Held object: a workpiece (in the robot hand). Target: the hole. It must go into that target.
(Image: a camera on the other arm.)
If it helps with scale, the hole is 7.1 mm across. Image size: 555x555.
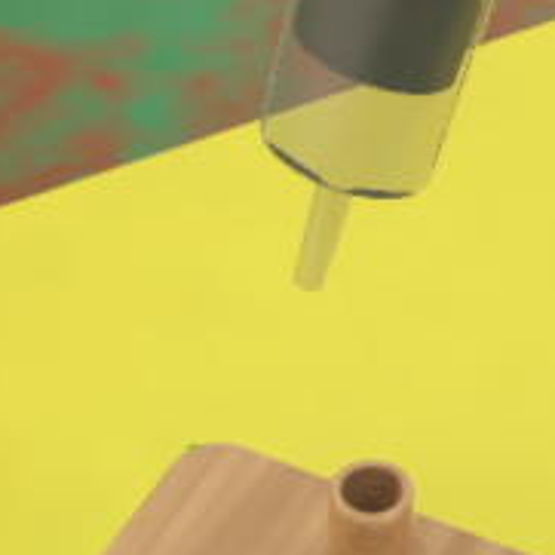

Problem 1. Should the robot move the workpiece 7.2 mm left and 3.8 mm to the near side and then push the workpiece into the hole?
Not yet. That move goes the wrong way. Tilt the workpiece's upper end 15 deg left and 8 deg to the near side, pivoting on its tip. Shift the workpiece 7.2 mm right and 3.8 mm to the near side. Then guide it straight in.
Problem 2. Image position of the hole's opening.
(371, 489)
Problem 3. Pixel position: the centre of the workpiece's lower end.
(307, 282)
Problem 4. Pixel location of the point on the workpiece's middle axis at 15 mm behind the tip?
(349, 140)
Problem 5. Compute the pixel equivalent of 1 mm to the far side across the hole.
6.6
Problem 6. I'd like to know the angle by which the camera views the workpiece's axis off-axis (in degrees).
59 deg
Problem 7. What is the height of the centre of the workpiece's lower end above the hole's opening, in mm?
25.8 mm
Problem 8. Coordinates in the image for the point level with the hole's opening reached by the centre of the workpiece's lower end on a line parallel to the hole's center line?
(309, 463)
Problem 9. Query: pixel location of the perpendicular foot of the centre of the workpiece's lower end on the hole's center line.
(380, 310)
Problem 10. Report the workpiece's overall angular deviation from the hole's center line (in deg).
17 deg
